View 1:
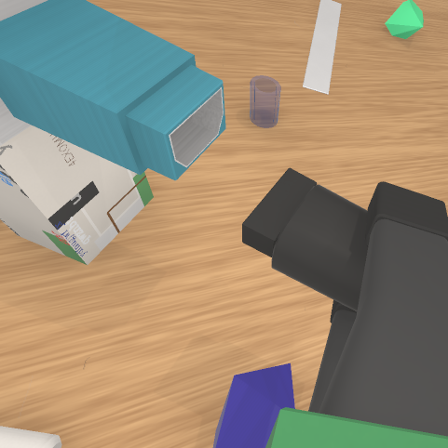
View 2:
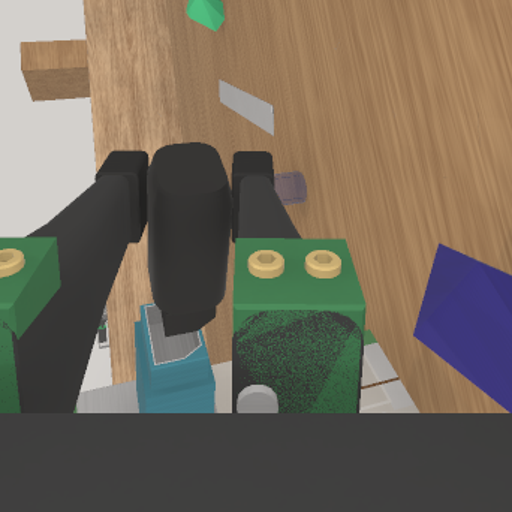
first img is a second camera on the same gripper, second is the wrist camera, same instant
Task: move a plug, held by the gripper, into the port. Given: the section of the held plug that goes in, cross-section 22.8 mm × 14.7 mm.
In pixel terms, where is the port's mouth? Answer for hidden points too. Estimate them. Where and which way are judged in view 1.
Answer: [200, 131]
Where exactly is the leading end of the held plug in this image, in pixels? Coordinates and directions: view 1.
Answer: [265, 209]
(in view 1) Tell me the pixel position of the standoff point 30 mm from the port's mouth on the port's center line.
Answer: [295, 177]
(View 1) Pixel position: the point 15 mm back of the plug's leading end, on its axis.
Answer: [313, 235]
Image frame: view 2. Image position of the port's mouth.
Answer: [173, 329]
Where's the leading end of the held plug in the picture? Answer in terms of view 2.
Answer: [184, 299]
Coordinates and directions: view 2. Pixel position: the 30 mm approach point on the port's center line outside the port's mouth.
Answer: [173, 260]
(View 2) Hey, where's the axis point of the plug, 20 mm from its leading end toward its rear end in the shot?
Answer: [186, 248]
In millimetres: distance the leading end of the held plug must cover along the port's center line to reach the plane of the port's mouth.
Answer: 28.0 mm
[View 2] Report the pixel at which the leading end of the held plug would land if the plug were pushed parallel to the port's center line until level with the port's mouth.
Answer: [183, 366]
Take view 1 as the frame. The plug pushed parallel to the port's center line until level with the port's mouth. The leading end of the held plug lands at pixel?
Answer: [168, 164]
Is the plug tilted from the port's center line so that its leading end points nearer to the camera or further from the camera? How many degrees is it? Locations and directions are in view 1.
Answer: 2.0 degrees further
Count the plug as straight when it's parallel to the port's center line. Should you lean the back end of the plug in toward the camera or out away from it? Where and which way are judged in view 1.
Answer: away
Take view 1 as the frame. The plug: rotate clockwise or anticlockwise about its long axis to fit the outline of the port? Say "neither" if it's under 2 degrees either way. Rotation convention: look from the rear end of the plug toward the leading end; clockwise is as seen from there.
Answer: neither
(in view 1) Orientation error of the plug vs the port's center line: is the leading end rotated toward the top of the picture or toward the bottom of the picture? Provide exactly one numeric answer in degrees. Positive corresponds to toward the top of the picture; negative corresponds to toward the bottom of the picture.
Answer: 2.8
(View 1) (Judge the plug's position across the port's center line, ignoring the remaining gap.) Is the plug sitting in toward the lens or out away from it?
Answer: in
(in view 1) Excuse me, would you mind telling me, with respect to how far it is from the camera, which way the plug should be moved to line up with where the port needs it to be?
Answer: Farther from the camera
